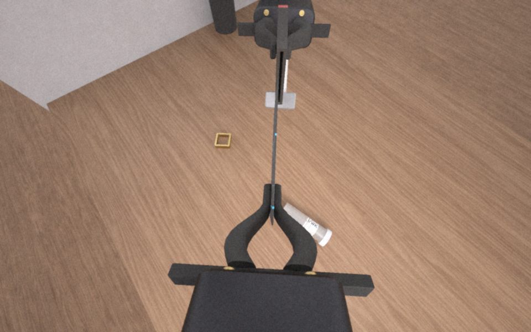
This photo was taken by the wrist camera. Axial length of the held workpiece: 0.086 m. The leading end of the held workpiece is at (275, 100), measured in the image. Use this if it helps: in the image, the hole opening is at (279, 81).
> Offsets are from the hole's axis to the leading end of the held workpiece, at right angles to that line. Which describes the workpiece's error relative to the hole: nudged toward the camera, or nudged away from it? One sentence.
It's nudged toward the camera.
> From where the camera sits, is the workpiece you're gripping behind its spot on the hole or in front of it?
In front
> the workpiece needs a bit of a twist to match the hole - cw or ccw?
ccw
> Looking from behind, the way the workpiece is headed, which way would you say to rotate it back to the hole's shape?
Counterclockwise.
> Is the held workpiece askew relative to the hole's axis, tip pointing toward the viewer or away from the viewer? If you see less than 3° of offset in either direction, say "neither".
Toward
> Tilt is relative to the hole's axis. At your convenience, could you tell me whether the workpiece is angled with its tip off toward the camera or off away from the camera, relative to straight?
Toward
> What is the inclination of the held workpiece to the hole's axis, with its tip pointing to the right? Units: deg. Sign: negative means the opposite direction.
0
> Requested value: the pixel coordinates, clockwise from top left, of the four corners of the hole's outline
(280, 52), (283, 52), (279, 102), (277, 102)
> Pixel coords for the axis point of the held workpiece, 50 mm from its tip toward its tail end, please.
(273, 166)
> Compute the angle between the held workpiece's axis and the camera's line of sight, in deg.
62°
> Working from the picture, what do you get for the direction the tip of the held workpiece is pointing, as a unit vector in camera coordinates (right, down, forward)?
[0.04, -0.99, 0.15]
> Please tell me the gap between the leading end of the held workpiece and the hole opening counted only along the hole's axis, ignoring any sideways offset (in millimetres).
18 mm
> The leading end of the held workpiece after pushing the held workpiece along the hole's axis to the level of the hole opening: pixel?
(276, 79)
